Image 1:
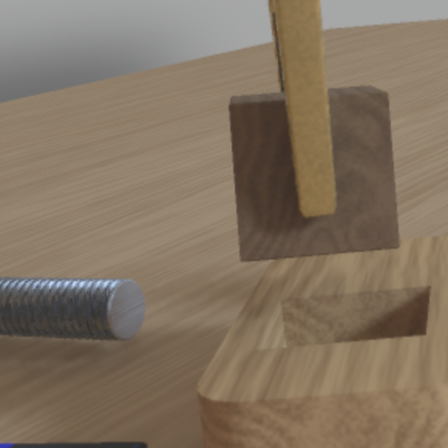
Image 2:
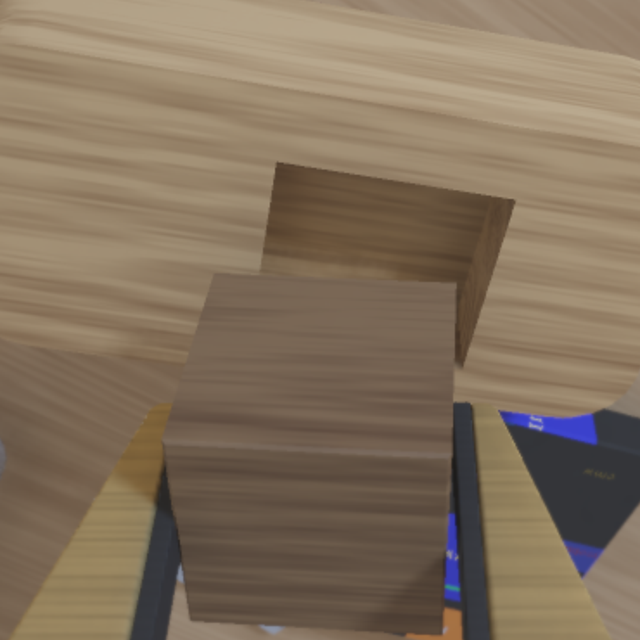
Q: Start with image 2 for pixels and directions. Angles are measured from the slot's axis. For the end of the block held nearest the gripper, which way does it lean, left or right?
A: left
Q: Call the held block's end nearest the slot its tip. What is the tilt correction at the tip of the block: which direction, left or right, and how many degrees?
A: Left, 3°
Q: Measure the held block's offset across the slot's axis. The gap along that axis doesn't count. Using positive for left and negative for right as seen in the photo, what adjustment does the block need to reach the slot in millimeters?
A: -5 mm
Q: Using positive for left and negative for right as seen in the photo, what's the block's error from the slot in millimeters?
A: +5 mm
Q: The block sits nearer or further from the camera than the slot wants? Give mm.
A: Further, 5 mm.
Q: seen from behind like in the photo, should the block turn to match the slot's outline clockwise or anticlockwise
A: clockwise
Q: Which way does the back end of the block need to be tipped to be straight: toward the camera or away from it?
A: The back end needs to be tipped away from the camera.
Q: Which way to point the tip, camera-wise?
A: Toward the camera.
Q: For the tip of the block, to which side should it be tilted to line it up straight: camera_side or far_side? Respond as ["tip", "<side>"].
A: ["tip", "camera_side"]
